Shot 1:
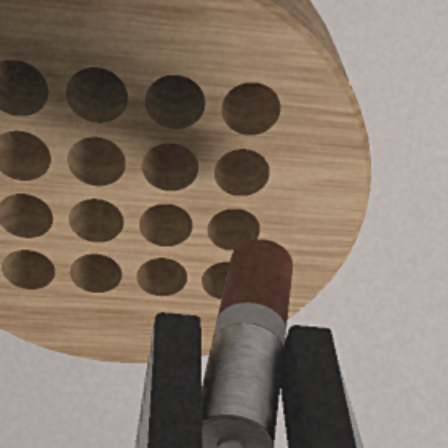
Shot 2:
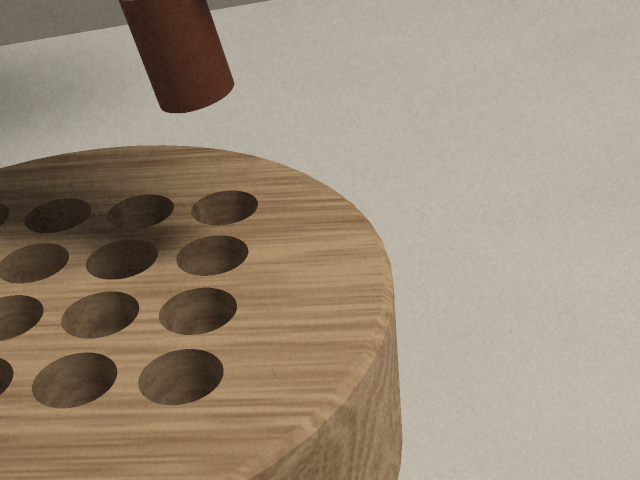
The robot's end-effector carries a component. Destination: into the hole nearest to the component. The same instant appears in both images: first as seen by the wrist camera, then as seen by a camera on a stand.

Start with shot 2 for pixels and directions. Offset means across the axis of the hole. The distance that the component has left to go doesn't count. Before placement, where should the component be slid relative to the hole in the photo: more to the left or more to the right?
It should be slid more to the left.

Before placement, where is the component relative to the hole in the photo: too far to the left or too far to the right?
It's too far to the right.

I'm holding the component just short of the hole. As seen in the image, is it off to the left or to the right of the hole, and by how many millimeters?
To the right, 2.4 mm

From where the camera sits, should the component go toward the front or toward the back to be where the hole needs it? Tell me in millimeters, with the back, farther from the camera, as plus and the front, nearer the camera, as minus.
+1.8 mm

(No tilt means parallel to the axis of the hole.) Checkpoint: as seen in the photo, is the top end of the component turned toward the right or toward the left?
left

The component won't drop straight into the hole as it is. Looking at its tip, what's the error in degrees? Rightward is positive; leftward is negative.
+10°

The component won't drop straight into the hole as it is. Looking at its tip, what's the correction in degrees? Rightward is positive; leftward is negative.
-10°

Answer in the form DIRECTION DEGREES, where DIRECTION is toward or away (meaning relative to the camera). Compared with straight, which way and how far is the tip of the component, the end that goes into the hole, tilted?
toward 3

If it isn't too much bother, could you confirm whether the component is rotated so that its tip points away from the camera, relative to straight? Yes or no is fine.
No
